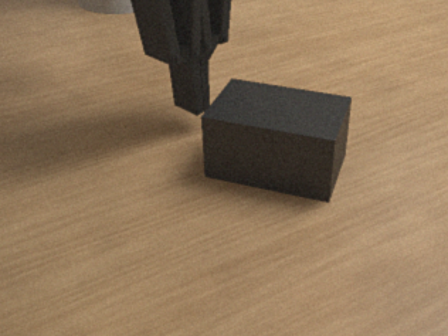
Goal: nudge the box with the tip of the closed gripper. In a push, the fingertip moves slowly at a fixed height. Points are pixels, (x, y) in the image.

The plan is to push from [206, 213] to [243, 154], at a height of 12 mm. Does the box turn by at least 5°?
Yes
